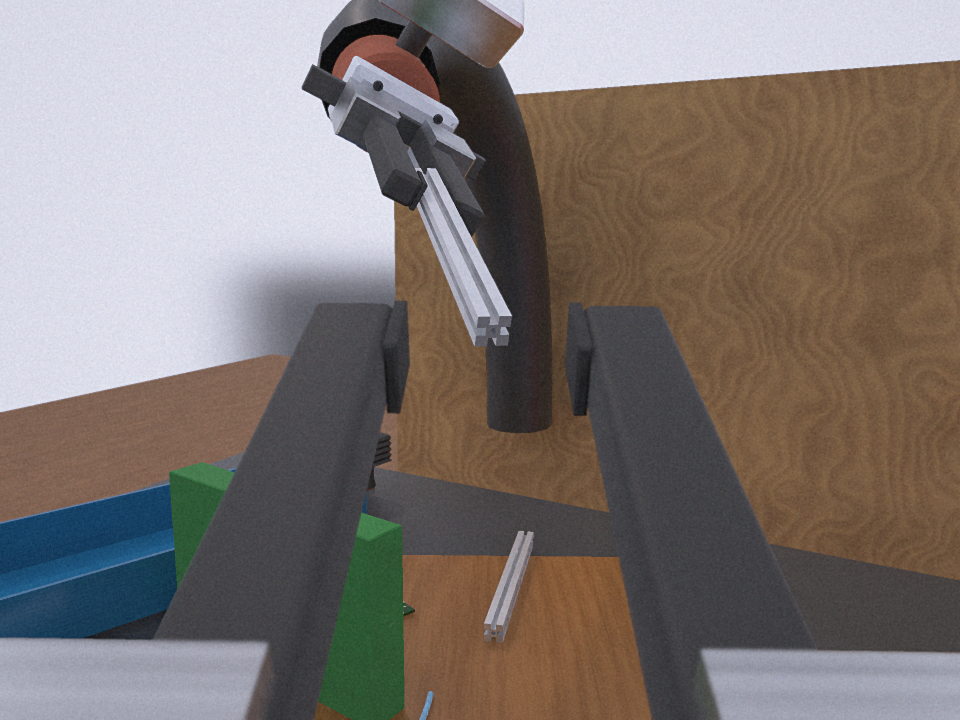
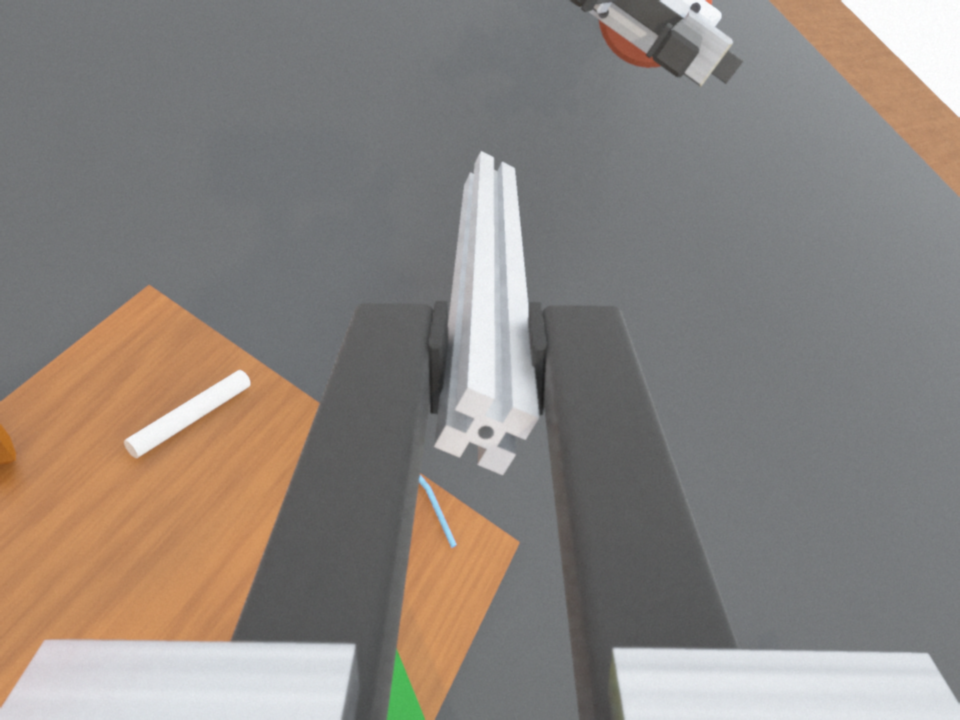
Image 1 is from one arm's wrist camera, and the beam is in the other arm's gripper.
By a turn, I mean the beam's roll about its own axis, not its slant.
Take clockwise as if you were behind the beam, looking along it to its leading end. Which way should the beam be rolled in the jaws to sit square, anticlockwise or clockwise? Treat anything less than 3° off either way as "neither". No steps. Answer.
Anticlockwise

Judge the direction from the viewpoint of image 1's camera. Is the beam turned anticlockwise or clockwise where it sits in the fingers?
Anticlockwise

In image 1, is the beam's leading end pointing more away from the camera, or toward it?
Toward

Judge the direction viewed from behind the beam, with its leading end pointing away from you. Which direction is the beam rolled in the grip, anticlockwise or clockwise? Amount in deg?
Clockwise, 26°
